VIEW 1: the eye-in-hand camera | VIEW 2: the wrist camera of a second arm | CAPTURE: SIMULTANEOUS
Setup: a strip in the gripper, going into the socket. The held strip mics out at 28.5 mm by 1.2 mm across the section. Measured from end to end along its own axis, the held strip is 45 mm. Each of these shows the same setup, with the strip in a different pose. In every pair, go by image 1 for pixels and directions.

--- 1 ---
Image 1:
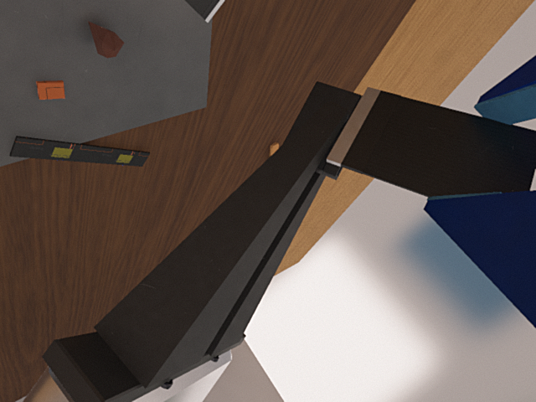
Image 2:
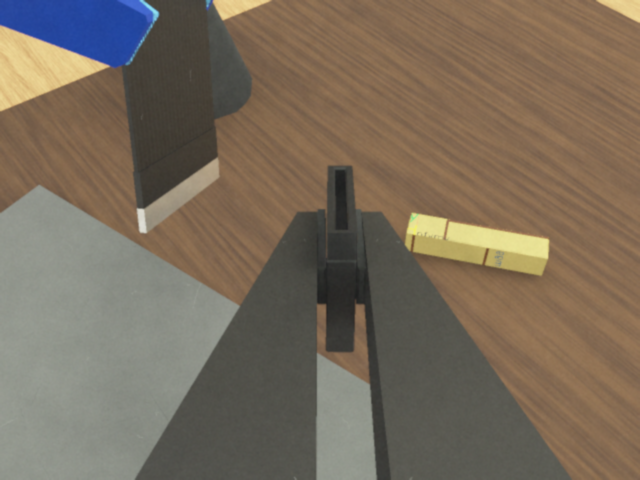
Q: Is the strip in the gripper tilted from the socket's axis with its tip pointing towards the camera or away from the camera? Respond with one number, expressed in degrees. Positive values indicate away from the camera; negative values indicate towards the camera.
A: 0
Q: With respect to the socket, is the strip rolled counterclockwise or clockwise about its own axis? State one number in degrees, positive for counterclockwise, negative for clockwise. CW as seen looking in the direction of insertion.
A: -15
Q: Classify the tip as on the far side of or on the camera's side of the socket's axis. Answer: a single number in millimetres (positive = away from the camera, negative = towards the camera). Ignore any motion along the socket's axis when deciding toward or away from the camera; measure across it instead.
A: -28

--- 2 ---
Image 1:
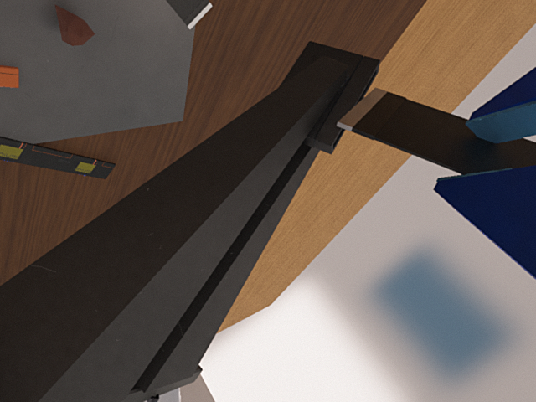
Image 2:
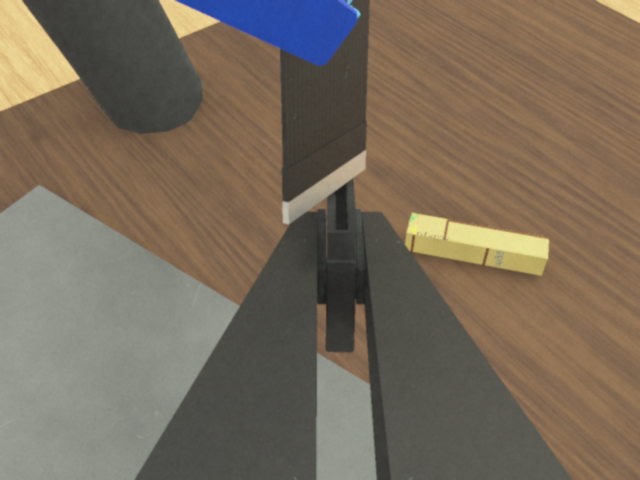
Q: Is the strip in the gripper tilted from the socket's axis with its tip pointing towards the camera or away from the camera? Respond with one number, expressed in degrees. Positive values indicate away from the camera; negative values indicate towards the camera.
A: 1
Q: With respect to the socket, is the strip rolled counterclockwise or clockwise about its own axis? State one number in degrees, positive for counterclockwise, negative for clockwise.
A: -29
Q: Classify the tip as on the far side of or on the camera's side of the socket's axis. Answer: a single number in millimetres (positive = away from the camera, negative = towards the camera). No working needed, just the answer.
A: -3

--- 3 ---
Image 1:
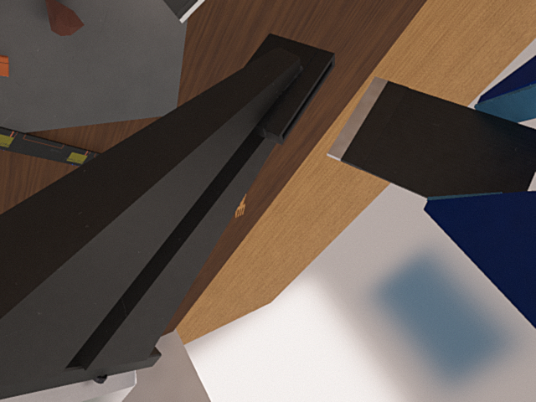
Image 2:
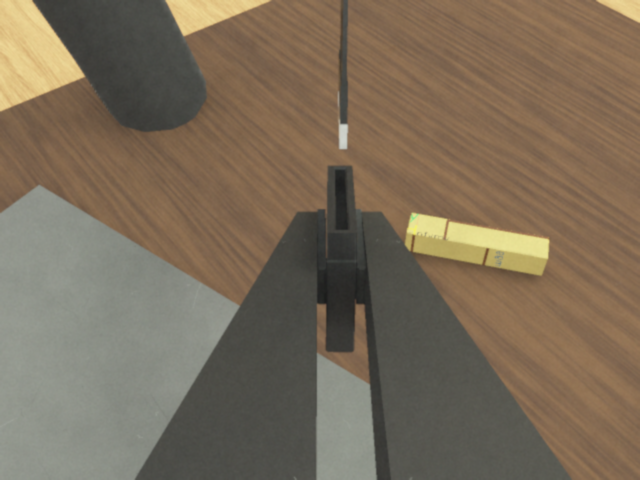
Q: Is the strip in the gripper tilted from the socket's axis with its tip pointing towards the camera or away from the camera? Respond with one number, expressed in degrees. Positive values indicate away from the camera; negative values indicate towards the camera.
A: 0
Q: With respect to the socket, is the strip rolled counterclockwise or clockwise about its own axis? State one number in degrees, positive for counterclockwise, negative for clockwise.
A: 0
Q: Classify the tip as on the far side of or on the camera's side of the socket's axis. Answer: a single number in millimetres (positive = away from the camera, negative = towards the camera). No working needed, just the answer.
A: 0

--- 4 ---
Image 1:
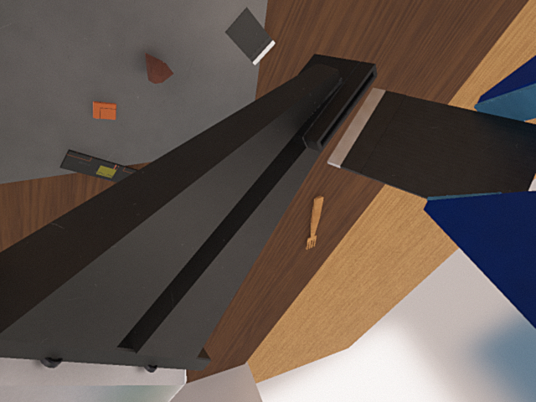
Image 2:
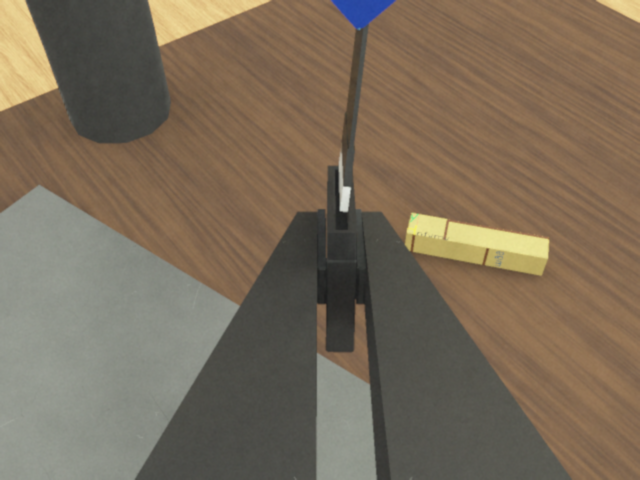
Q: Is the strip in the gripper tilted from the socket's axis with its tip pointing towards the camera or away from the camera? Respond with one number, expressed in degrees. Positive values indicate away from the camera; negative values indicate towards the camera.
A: -7
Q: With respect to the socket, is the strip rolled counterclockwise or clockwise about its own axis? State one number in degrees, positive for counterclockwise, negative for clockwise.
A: 0
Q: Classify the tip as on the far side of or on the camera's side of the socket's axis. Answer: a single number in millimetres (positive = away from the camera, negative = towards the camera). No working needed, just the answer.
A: -3

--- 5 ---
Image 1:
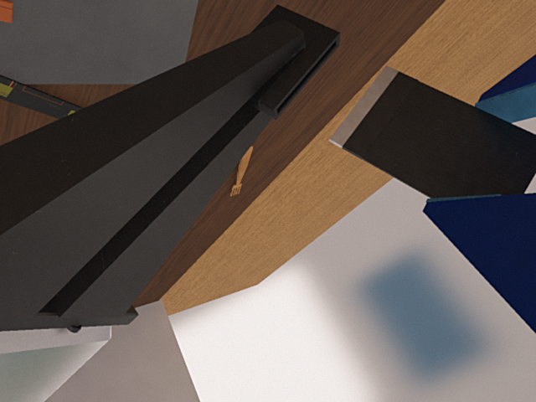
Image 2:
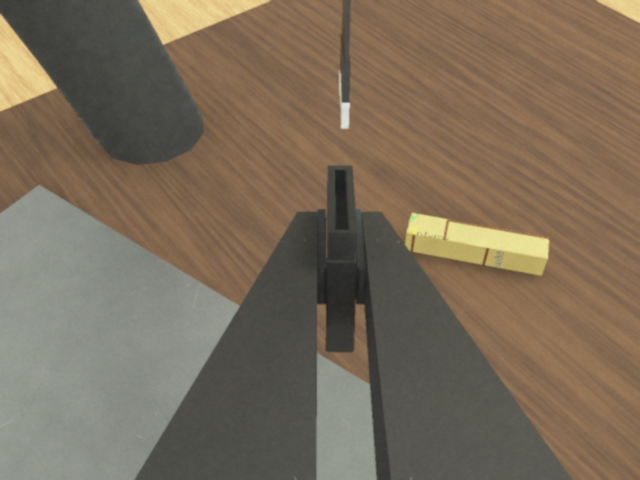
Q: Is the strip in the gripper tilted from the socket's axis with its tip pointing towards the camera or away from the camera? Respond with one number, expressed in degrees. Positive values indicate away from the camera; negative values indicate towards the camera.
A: -1
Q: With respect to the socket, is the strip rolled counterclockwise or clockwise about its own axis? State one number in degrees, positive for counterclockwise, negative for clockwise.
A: 0
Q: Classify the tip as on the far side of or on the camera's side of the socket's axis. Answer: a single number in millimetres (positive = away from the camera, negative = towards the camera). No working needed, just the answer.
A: 0

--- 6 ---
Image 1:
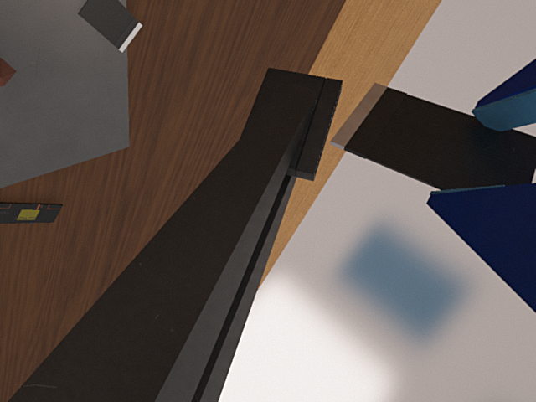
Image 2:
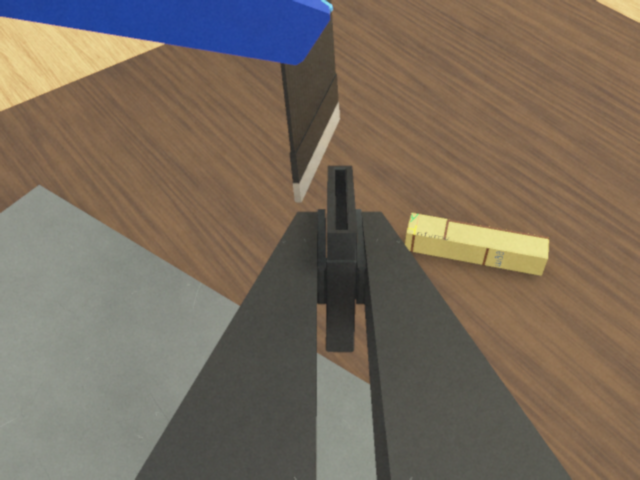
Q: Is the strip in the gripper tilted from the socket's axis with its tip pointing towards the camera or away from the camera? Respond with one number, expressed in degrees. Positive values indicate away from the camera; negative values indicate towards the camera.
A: 11
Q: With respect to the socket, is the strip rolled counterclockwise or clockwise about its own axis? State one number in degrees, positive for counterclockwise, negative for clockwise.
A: -14
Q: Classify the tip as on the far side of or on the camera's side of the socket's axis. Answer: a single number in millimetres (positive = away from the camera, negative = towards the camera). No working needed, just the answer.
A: -1
